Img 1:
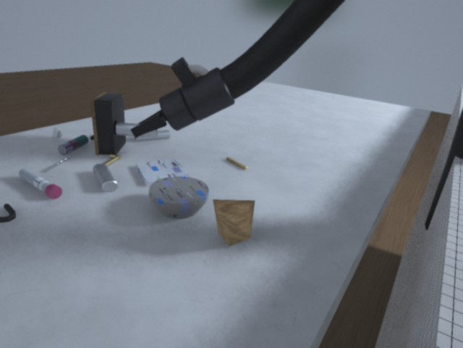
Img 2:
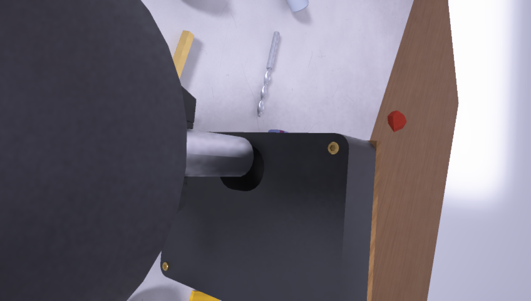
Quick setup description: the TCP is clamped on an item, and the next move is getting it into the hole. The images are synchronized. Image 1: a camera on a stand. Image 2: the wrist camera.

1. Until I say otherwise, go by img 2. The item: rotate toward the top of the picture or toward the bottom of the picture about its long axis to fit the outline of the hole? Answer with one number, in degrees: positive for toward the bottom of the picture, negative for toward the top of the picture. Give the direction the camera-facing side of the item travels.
-2
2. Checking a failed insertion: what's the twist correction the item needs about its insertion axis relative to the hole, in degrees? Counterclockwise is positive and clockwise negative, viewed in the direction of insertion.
2°
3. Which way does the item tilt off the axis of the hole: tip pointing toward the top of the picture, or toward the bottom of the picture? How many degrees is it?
0 degrees
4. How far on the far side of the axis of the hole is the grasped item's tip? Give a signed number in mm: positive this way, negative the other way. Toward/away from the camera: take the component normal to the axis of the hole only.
1.0
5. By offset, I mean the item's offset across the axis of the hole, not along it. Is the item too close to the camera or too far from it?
Too far
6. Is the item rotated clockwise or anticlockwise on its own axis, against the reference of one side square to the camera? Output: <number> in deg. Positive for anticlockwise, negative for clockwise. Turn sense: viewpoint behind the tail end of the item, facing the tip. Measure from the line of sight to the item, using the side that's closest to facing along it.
-2
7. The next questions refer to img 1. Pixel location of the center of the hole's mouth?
(115, 127)
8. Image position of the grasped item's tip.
(116, 128)
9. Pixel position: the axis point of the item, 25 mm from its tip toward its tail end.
(131, 129)
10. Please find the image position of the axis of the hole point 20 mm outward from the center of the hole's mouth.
(127, 128)
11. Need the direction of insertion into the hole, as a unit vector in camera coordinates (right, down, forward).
[-1.00, -0.06, -0.05]
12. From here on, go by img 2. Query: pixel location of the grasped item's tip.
(234, 156)
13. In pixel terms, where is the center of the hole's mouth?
(240, 167)
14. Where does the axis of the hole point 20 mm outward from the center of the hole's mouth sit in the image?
(206, 166)
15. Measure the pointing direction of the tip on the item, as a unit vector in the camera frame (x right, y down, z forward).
[0.59, 0.07, 0.80]
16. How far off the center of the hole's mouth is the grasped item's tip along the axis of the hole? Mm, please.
3.1 mm
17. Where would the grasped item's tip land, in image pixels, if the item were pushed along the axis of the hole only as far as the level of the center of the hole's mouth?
(239, 156)
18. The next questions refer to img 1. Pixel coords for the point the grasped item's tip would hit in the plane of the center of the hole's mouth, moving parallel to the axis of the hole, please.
(115, 128)
